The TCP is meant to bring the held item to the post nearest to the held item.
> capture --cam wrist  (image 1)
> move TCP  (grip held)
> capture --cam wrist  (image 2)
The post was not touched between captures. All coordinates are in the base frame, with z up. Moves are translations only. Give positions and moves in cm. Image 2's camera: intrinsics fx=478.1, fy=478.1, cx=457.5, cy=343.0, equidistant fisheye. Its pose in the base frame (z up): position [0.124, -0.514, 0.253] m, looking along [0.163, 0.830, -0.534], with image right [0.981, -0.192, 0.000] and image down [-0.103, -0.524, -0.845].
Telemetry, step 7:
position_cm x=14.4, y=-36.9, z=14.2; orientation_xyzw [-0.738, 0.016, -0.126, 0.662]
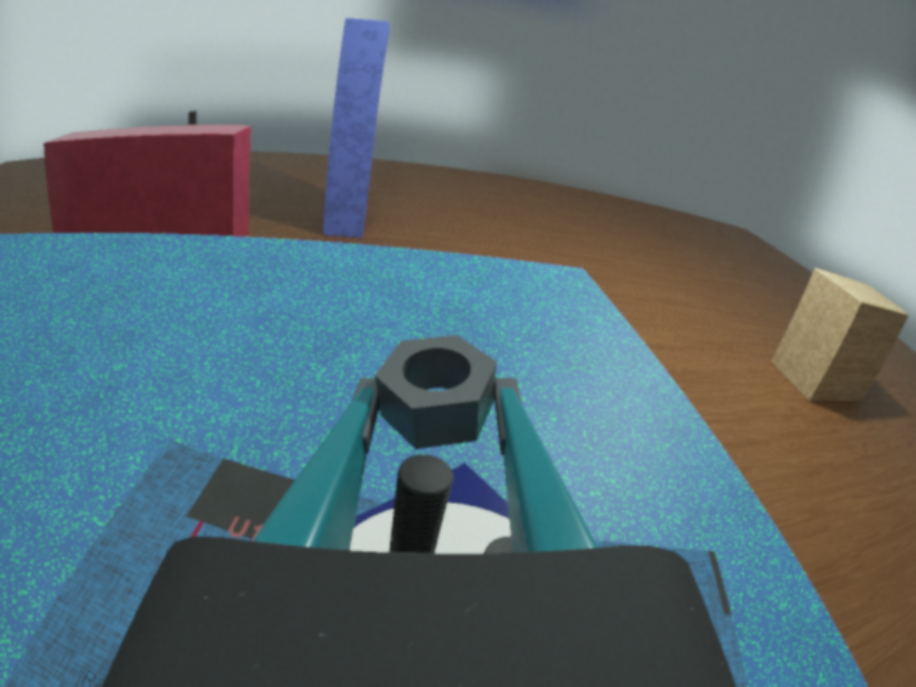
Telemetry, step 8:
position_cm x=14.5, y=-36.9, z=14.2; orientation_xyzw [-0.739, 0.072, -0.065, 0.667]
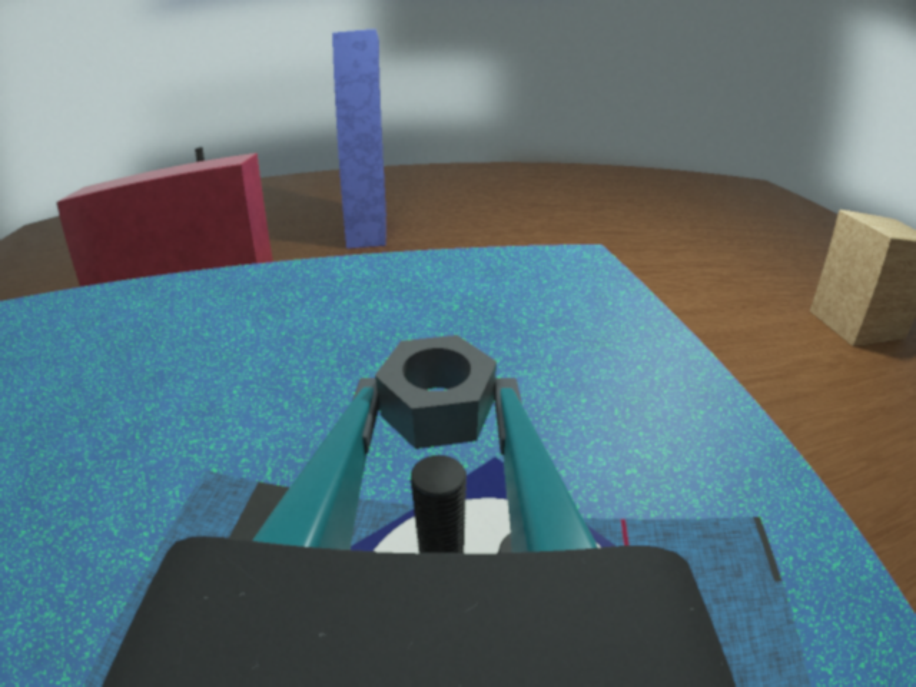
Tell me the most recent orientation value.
[-0.739, 0.072, -0.065, 0.667]
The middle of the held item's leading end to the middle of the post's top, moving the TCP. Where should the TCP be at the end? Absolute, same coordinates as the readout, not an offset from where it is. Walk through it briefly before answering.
Now at x=14.5, y=-36.9, z=14.2
Move by x=-0.2, y=-0.5, z=-3.0
x: 14.5 - 0.2 = 14.3
y: -36.9 - 0.5 = -37.4
z: 14.2 - 3.0 = 11.2
Final answer: x=14.3, y=-37.4, z=11.2
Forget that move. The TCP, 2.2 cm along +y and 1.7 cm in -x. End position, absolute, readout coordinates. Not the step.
x=12.8, y=-34.7, z=14.2
